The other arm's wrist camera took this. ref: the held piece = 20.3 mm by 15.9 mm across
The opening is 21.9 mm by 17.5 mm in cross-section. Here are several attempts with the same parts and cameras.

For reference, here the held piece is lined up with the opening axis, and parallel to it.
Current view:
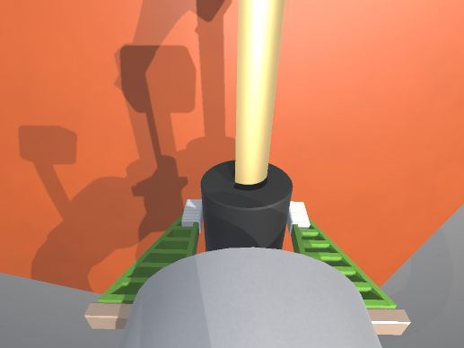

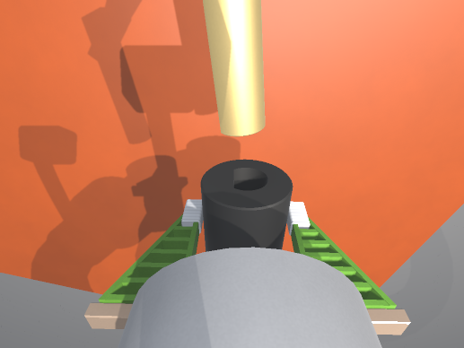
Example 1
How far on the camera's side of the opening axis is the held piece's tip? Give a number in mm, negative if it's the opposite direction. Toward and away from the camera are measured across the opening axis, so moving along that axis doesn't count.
4.2

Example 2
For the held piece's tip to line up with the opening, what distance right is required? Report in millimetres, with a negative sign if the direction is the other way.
3.2

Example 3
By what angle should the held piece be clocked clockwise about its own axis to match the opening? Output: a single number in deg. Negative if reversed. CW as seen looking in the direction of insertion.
-24

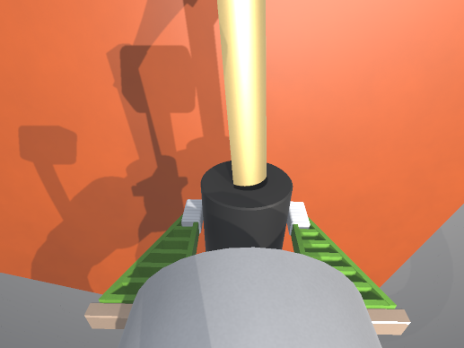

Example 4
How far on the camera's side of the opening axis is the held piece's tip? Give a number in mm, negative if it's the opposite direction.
-0.8

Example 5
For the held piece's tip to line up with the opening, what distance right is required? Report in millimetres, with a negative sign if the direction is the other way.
0.1

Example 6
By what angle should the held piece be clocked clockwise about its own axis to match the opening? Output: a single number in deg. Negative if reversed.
-5

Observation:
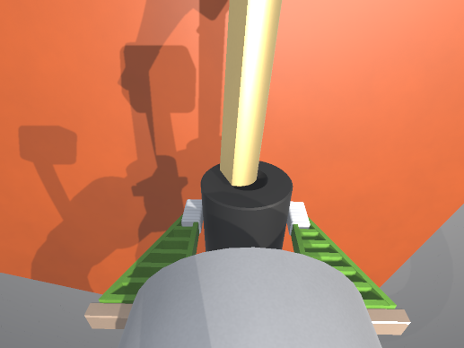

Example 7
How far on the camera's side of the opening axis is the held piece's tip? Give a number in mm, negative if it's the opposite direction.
1.6

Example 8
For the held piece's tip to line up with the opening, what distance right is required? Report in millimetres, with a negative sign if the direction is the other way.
5.2

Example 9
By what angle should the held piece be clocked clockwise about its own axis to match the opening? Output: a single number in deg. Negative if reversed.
23

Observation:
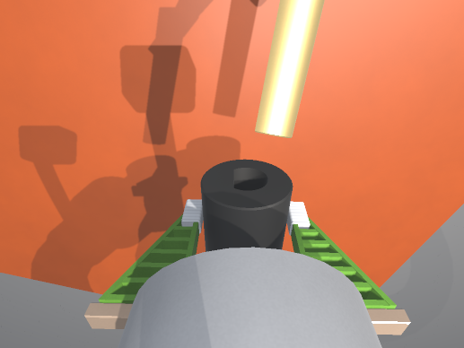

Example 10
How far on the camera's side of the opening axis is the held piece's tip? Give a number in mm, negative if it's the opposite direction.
2.6

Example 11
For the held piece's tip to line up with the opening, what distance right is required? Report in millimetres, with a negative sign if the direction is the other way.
-9.0

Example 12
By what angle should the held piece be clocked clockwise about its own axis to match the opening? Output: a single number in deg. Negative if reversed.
-10

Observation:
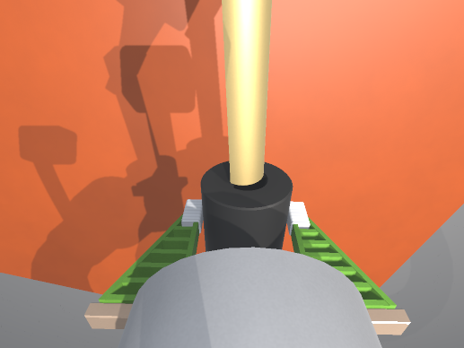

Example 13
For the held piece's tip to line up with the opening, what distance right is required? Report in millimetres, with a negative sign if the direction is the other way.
1.8

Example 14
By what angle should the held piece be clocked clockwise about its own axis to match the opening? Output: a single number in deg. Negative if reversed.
-3

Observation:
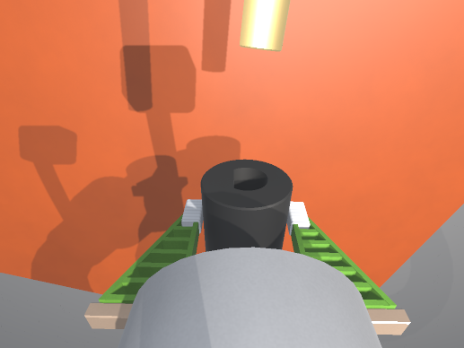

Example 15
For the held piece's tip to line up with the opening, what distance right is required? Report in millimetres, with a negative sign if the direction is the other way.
-0.7

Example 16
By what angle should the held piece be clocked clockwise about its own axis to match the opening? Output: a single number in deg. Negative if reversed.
-1

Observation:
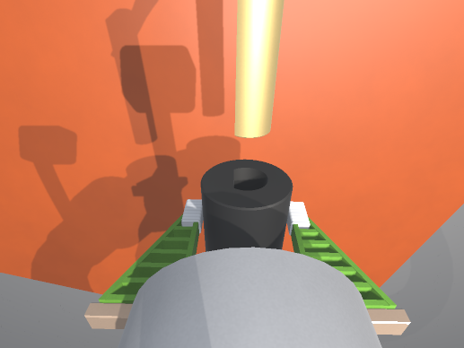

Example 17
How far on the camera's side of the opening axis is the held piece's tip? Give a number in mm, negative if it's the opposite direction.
0.0

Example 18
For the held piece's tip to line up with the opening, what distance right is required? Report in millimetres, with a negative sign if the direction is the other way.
0.5

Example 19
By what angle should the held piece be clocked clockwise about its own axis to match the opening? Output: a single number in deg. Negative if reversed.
0
